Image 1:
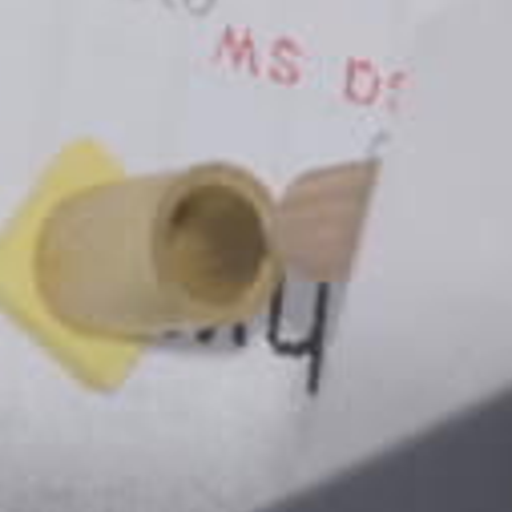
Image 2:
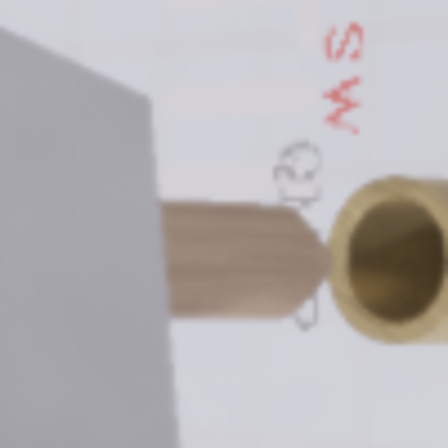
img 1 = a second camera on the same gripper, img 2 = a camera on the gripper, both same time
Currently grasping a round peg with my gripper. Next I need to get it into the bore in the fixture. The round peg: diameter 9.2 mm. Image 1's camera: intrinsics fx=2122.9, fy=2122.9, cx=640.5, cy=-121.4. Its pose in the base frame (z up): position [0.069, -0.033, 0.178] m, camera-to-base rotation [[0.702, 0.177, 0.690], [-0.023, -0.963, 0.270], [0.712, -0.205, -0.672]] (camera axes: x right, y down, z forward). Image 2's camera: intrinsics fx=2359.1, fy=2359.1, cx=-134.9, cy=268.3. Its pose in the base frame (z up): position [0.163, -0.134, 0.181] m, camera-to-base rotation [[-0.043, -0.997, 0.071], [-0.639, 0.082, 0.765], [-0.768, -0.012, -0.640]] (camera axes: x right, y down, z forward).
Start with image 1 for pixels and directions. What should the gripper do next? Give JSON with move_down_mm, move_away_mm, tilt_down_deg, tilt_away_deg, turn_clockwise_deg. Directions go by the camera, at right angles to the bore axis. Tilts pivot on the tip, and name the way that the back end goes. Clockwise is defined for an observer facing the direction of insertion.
{"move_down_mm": 0.2, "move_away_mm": 0.3, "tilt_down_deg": 0, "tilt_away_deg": 0, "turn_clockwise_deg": 0}
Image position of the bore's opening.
x=220, y=243
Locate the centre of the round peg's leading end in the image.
x=281, y=231
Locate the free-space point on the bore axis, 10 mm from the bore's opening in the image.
x=290, y=232
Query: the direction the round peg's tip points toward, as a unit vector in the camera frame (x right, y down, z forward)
[-0.71, 0.21, 0.67]
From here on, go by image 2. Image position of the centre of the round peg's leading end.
x=318, y=262
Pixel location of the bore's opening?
x=392, y=260
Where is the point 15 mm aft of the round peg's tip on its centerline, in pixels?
x=190, y=260
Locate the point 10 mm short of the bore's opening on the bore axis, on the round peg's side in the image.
x=313, y=258
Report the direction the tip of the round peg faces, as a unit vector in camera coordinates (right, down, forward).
[0.77, 0.01, 0.64]
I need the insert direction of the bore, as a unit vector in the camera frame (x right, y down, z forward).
[0.77, 0.01, 0.64]
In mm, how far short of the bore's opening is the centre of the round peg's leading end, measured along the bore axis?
9.3 mm
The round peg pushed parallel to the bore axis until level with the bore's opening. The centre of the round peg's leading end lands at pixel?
x=391, y=264
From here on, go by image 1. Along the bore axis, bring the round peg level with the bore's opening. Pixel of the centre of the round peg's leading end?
x=217, y=241
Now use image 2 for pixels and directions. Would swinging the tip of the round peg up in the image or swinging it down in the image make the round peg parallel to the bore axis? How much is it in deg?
0°
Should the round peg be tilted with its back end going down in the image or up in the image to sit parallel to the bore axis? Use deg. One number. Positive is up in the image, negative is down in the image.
0
